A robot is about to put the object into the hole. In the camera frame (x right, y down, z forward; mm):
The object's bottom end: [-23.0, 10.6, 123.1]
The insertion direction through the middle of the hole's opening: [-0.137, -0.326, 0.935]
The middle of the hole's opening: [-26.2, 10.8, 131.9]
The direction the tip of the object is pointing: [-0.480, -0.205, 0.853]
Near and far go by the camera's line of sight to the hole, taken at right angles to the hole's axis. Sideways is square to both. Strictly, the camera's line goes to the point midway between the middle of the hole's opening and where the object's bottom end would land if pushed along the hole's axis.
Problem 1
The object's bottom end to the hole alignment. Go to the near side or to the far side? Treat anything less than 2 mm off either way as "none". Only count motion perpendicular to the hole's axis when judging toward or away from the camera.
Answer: Far side

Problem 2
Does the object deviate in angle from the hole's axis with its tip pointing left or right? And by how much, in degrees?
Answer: 20° left

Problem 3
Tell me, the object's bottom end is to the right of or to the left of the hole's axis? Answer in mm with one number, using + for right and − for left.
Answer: 2

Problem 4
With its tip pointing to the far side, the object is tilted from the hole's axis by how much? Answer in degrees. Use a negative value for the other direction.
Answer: 9
